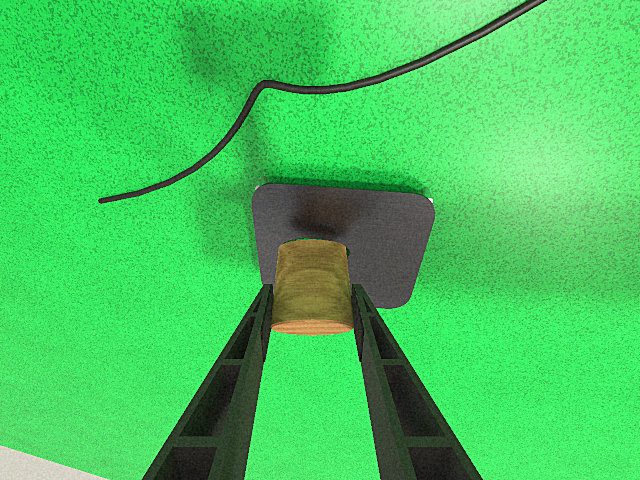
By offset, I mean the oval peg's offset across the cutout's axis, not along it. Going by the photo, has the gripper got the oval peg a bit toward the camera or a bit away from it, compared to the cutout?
A bit toward the camera, 11 mm.
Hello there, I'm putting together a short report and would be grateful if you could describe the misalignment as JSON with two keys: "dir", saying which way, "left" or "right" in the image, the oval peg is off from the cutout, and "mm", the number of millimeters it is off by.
{"dir": "left", "mm": 2}
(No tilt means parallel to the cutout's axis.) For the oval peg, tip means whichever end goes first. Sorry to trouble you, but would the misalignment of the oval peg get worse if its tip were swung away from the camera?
No
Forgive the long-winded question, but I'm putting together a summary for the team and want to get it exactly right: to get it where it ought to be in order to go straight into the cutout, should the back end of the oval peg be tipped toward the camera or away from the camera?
Toward
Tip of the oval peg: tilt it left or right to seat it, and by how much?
Right by 8.7°
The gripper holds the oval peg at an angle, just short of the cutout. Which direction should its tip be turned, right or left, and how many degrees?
Right, 8.7 degrees
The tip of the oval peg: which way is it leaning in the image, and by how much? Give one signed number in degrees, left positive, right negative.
8.7°
